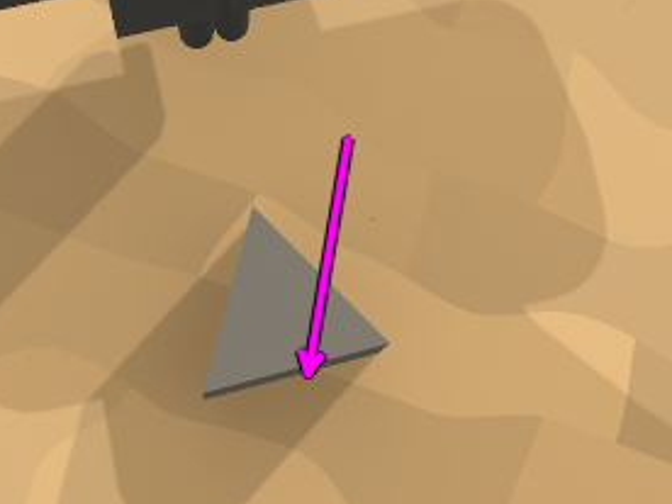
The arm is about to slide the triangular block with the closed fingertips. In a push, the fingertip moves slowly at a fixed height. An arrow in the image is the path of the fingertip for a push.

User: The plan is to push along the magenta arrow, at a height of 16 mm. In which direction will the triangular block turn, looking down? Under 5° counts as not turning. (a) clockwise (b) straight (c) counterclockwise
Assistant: a
